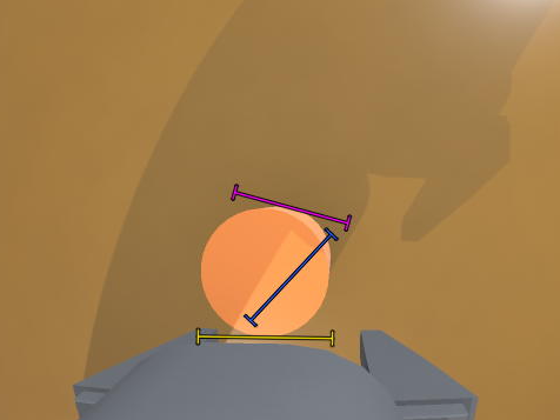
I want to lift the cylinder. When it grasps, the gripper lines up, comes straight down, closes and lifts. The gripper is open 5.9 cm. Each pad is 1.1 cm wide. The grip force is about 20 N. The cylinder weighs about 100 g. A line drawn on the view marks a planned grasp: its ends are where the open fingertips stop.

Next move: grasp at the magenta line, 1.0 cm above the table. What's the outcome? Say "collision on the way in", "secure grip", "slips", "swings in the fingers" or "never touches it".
slips
